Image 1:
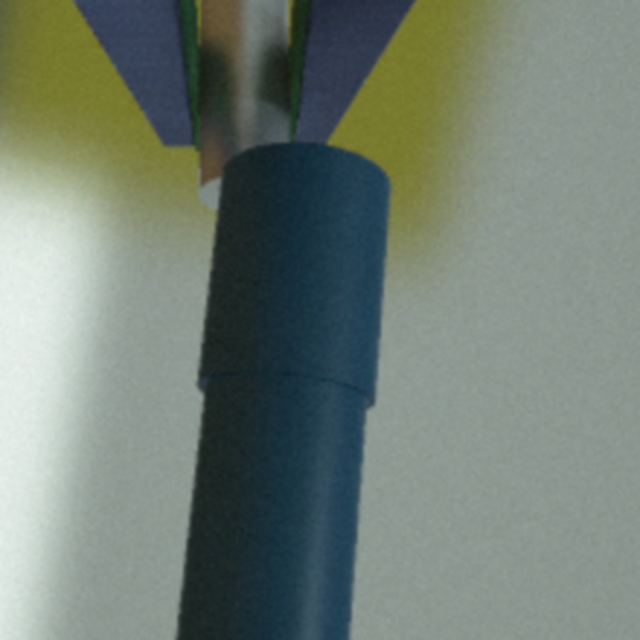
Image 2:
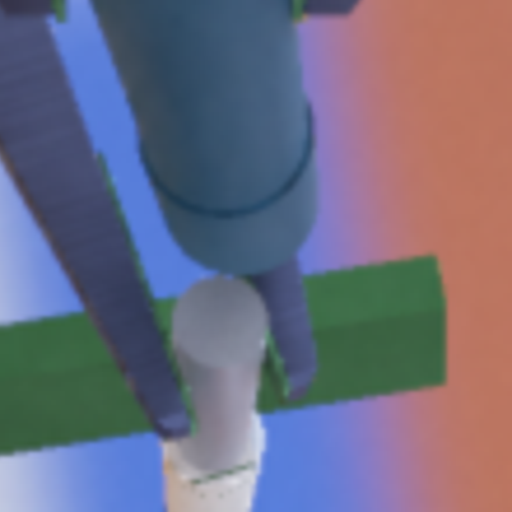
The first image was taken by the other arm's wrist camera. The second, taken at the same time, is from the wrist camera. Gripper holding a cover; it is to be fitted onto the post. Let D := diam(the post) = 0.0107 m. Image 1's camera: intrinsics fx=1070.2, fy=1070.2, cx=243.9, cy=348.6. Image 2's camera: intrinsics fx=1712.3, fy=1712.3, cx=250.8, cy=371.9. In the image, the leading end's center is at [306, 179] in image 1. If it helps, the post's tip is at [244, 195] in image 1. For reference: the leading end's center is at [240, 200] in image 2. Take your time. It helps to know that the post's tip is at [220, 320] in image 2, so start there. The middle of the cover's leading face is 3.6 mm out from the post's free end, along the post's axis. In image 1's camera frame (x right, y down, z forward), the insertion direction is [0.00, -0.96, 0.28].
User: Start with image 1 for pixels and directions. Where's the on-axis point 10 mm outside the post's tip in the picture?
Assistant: [244, 276]
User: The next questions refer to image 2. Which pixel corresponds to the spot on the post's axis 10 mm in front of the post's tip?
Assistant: [221, 296]
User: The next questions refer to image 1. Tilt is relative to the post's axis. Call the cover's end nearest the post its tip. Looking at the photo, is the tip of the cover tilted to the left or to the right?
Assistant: To the right.
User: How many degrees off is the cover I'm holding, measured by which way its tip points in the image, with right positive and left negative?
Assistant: 6°
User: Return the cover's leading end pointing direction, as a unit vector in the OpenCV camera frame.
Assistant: [0.10, -0.96, 0.27]
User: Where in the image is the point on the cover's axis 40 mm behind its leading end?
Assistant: [269, 566]
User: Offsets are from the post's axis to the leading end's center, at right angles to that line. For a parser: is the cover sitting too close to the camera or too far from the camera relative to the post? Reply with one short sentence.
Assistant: It is too close to the camera.
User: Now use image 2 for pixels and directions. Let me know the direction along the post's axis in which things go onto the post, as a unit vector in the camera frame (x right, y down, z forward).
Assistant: [-0.04, 0.24, 0.97]
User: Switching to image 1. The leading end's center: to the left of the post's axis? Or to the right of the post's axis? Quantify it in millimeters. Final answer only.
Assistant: right, 6.8 mm
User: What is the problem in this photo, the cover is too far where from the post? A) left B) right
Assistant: B
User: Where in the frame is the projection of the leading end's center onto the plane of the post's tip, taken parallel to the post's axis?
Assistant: [305, 149]
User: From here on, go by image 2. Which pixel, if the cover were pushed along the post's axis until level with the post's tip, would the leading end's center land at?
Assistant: [239, 210]
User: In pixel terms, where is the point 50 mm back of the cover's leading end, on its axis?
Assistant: [201, 26]
